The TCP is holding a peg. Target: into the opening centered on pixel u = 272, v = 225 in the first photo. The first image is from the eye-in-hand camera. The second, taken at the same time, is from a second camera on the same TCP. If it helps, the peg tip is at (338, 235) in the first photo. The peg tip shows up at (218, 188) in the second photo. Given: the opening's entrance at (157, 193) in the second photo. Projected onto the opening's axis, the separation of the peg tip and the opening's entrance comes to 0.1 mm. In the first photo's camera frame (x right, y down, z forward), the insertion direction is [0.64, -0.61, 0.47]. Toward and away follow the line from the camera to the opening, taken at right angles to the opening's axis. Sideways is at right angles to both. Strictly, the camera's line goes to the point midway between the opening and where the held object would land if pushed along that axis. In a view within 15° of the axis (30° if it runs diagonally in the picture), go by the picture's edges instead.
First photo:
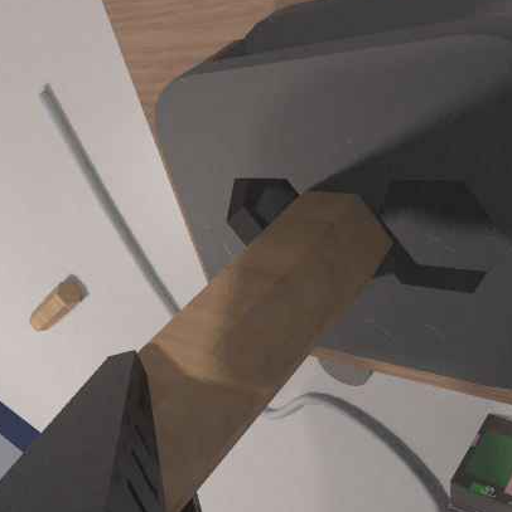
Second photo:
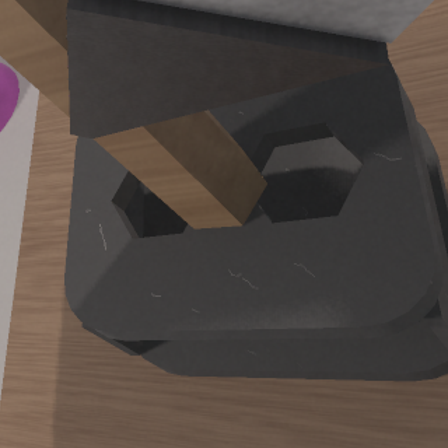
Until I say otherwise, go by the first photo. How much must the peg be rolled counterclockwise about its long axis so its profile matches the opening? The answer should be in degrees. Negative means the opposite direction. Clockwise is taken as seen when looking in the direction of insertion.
3

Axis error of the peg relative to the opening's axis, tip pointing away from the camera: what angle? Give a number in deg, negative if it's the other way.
0

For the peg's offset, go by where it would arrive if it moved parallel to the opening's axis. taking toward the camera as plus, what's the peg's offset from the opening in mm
+11.0 mm

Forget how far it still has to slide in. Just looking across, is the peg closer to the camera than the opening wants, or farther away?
closer
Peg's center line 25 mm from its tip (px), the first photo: (269, 310)
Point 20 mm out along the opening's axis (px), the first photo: (218, 277)
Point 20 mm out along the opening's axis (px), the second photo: (118, 158)
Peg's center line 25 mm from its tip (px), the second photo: (170, 140)
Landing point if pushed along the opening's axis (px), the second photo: (218, 188)
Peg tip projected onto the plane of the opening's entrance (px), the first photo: (338, 235)
